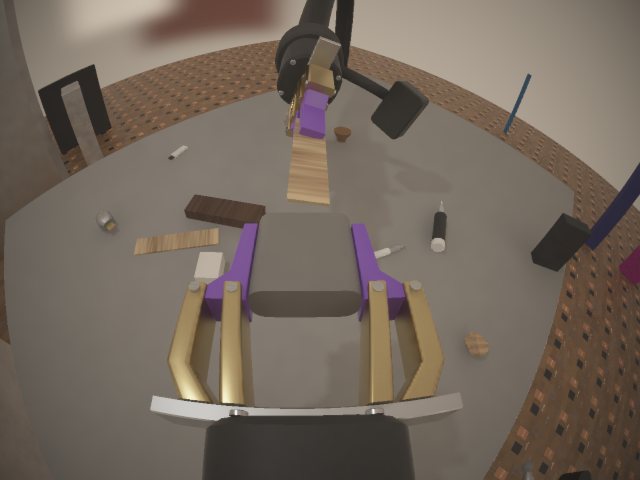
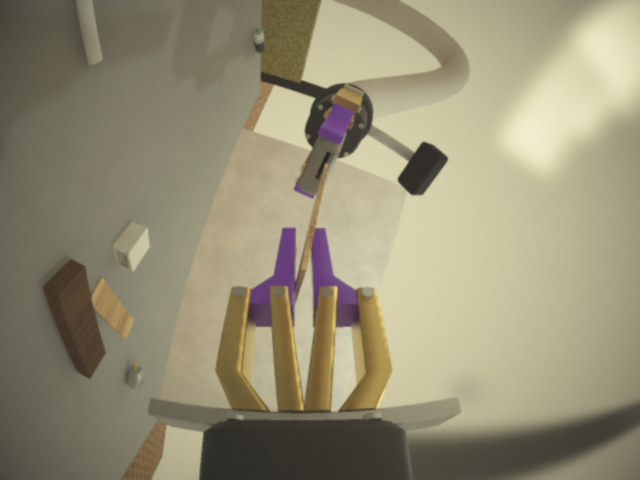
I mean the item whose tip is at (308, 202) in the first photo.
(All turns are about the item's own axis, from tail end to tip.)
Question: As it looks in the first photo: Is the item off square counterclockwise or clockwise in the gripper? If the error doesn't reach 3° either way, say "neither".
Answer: counterclockwise
